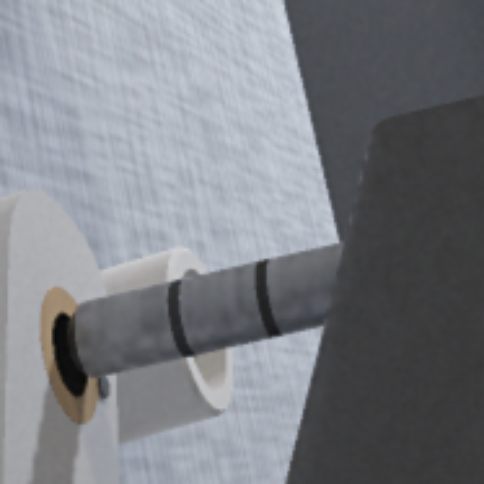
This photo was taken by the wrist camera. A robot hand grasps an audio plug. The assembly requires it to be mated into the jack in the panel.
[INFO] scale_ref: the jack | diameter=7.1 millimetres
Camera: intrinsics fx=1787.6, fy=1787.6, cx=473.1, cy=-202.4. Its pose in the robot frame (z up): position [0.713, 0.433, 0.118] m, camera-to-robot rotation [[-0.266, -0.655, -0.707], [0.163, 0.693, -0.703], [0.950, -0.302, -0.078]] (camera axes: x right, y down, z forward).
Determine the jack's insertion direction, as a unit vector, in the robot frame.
[0.00, 0.00, -1.00]
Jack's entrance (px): [69, 354]
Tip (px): [77, 342]
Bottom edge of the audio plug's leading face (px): [82, 369]
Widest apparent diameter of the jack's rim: 87 px
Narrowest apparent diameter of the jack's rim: 32 px
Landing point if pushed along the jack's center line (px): [74, 343]
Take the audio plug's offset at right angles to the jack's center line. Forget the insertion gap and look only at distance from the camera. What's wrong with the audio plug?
Too far from the camera.
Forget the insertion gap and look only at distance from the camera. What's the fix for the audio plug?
Move it toward the camera.
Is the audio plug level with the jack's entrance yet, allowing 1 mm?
Yes
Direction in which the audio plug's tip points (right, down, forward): [-0.97, 0.24, 0.06]
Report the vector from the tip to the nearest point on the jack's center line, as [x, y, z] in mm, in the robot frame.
[0.9, 1.5, 0.0]
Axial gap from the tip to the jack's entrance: 0 mm
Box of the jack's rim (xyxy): [51, 312, 87, 398]
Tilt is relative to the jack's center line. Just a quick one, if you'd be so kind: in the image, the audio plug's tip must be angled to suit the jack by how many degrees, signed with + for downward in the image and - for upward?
+4°
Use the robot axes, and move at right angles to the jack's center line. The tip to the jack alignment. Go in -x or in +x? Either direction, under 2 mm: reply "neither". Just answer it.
neither
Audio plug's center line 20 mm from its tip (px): [306, 290]
